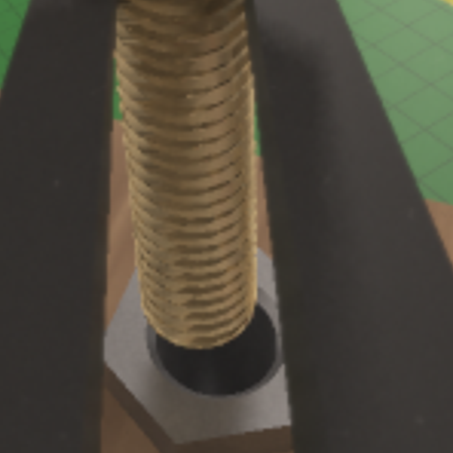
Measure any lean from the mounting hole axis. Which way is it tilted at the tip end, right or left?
right

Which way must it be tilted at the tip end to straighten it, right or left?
left

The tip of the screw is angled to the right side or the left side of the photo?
It is angled to the right side.

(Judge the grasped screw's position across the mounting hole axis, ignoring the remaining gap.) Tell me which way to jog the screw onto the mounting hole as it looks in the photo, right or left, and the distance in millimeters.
Right, 2.5 millimeters

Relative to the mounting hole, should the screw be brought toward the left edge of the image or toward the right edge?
It should be brought toward the right edge.

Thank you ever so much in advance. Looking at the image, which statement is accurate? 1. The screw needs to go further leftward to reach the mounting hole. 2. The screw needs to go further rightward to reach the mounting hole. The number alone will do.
2

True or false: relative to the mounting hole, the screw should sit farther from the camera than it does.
True
